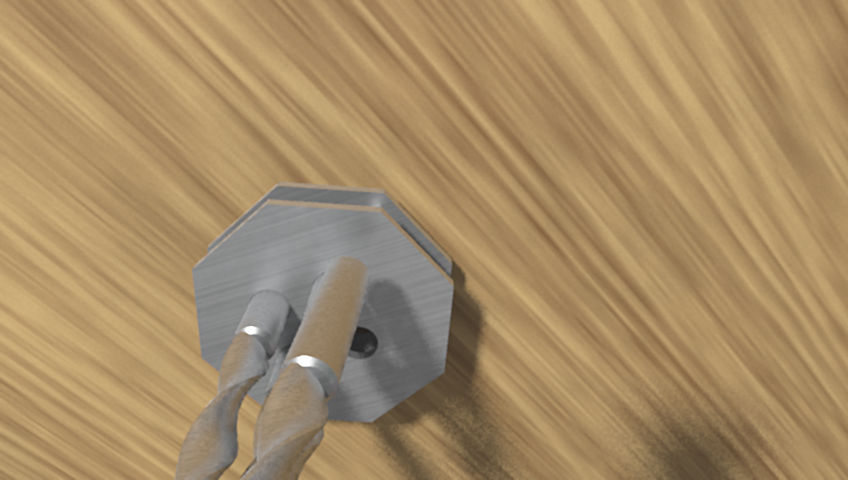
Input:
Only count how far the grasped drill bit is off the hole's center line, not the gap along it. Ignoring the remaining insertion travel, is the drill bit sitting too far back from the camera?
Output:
No.
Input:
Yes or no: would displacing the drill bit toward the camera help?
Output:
No
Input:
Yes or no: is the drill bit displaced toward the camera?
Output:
Yes
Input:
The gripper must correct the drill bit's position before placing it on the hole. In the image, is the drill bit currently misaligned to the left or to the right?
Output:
To the left
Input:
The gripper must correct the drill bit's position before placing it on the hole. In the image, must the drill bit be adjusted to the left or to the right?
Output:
To the right
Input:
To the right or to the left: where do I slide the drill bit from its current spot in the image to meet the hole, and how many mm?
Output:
To the right, 6.7 mm
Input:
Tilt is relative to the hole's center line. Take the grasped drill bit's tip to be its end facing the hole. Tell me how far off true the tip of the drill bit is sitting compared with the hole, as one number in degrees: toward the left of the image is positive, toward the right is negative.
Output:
-4°
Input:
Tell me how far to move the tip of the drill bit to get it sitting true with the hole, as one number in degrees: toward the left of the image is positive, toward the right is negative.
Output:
4°
